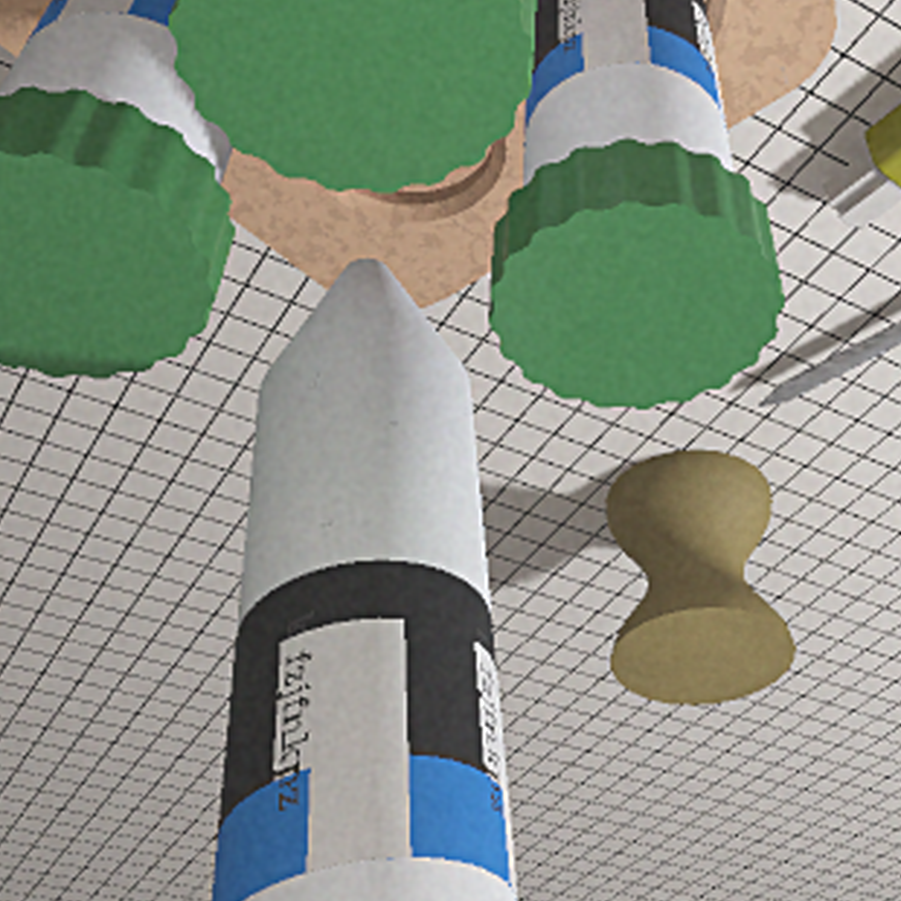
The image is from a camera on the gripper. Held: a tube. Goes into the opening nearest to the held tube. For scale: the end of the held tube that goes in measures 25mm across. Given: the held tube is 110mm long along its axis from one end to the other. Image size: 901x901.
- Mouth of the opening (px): [404, 146]
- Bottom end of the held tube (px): [366, 275]
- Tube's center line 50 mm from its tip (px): [366, 597]
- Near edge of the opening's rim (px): [416, 75]
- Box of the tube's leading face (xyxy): [342, 257, 389, 292]
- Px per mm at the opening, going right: 6.6
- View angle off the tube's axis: 42 degrees
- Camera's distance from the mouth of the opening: 19.5 cm
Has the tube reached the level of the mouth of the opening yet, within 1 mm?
No
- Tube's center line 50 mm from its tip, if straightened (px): [307, 613]
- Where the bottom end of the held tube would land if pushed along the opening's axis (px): [390, 137]
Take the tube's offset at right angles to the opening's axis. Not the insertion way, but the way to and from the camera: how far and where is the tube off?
1.3 mm too close to the camera
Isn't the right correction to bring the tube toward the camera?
No
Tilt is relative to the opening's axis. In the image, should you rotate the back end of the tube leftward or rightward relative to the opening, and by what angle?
Leftward, 6°
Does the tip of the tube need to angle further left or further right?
Further right
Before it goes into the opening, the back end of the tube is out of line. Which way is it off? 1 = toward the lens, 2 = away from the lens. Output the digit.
1
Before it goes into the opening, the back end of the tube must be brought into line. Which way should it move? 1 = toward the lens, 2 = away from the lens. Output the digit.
2
